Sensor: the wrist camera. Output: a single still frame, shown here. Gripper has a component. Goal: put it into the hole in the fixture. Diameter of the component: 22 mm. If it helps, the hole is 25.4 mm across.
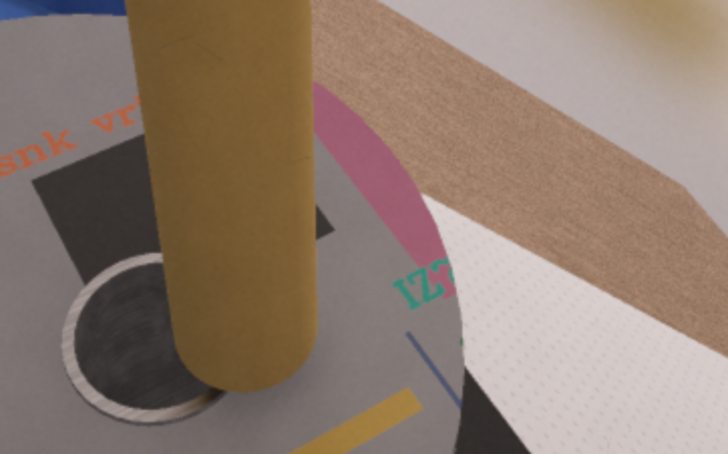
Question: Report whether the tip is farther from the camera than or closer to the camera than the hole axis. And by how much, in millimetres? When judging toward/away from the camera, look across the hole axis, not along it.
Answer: closer, 1.9 mm
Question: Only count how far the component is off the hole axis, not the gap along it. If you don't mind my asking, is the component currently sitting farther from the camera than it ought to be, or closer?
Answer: closer
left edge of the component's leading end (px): [173, 333]
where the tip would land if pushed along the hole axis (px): [245, 333]
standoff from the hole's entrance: 2.3 mm
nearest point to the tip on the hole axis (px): [155, 323]
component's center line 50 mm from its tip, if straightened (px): [238, 99]
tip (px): [245, 325]
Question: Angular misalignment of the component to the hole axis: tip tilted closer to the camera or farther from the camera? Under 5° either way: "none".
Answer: none
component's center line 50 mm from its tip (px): [226, 98]
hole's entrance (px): [156, 332]
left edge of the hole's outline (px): [73, 340]
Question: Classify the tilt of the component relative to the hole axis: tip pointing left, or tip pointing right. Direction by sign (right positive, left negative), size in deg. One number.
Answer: 2
